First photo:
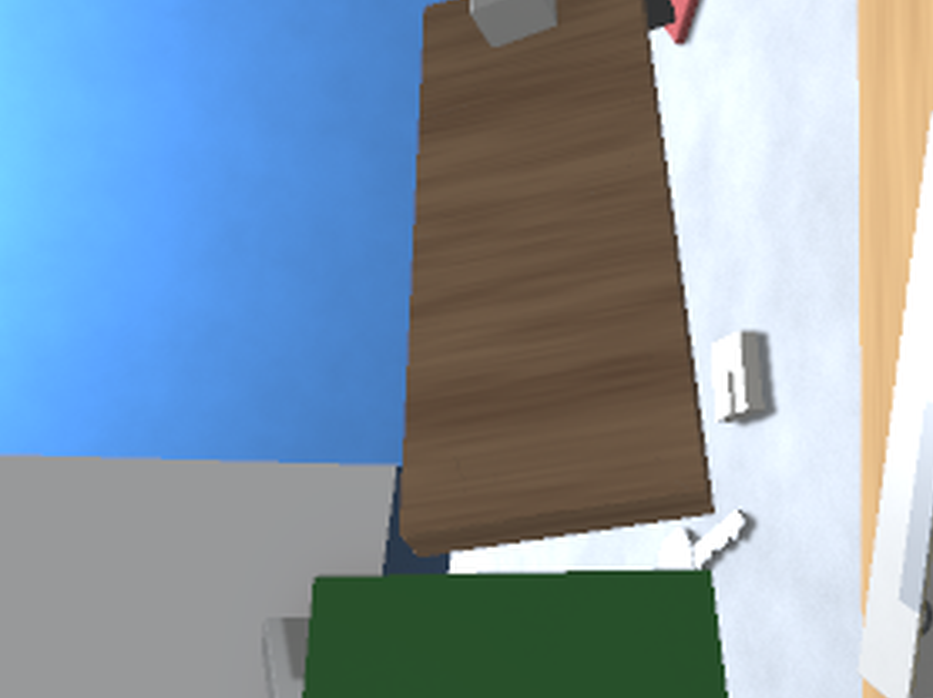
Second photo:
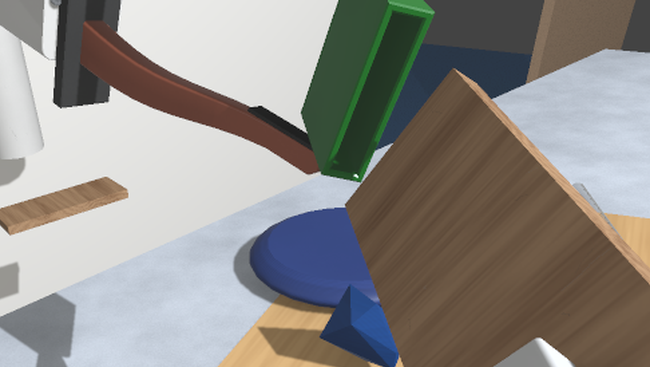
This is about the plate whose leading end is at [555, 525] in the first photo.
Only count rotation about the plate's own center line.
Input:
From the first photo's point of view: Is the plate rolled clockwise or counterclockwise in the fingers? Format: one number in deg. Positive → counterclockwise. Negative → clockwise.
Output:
-8

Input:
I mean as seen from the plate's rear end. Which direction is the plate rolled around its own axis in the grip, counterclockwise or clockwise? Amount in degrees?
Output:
8° counterclockwise

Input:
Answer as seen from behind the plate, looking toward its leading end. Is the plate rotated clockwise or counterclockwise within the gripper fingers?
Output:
Counterclockwise

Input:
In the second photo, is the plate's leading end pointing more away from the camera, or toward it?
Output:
Away

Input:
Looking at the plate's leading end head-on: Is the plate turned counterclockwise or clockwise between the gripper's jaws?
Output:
Clockwise
